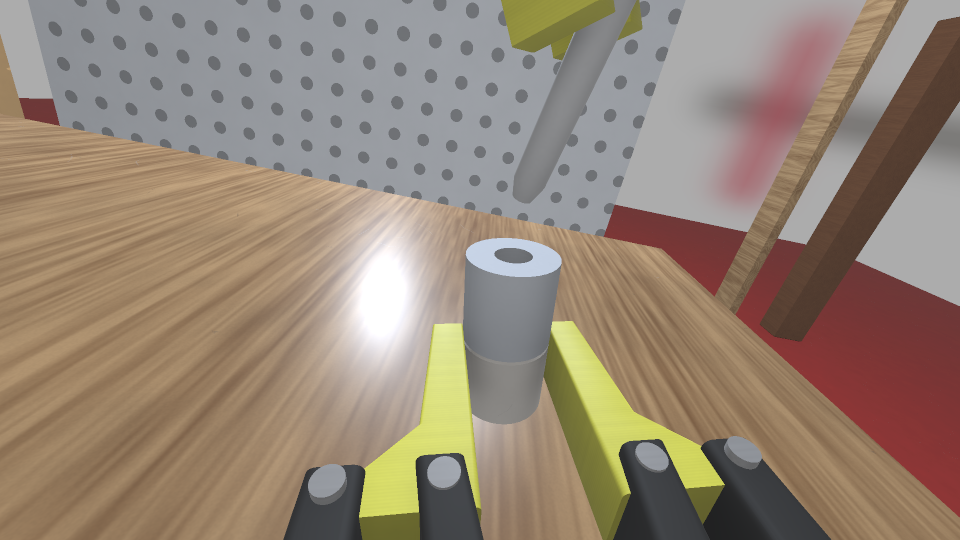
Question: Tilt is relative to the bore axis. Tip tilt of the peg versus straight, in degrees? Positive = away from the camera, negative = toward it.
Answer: +12°
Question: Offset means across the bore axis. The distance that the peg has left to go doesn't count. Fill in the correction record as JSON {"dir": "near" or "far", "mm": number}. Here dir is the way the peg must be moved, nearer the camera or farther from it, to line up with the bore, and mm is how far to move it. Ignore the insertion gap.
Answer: {"dir": "near", "mm": 3.9}
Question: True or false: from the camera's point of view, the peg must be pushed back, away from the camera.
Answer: False
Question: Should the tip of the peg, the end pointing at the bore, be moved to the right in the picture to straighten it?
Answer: Yes
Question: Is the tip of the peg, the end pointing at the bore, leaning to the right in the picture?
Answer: No
